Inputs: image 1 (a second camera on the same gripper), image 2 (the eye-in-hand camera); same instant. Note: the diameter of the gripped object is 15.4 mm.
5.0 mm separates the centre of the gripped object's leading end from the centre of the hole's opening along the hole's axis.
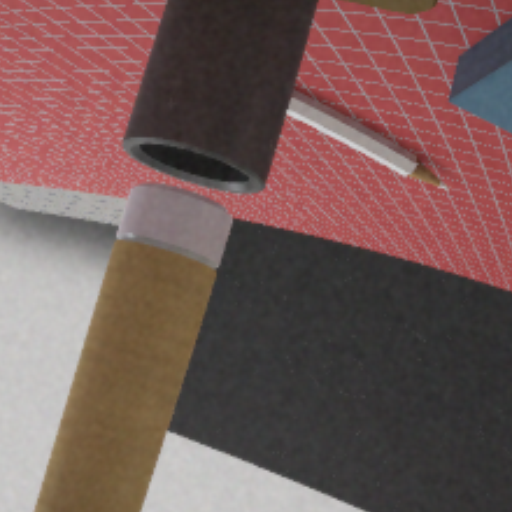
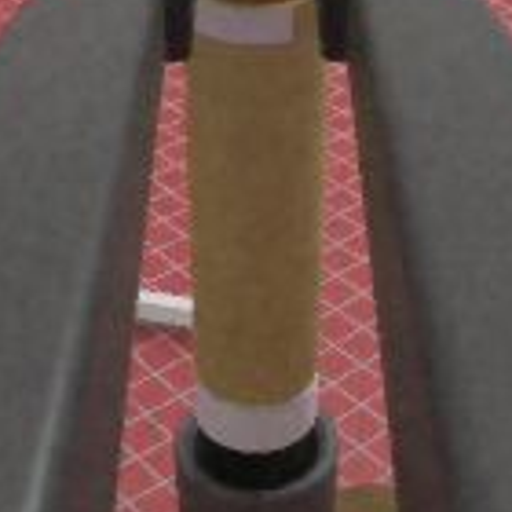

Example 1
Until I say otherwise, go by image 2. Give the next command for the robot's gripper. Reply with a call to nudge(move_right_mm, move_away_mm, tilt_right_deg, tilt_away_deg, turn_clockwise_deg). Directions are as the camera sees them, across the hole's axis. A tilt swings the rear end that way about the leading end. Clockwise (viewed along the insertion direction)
nudge(0.1, 0.1, 0, 0, 0)
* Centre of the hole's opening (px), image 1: (192, 168)
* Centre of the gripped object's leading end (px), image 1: (183, 198)
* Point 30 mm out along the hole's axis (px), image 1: (134, 358)
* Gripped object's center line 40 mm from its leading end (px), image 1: (104, 455)
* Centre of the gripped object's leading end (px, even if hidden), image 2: (256, 414)
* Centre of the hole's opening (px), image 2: (256, 439)
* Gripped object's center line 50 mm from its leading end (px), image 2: (256, 88)
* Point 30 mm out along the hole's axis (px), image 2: (256, 267)
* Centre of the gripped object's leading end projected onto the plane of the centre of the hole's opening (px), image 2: (256, 440)
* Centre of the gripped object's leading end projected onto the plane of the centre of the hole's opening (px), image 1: (193, 168)

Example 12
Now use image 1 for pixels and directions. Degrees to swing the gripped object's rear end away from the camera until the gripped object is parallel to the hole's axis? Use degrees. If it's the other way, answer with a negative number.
0
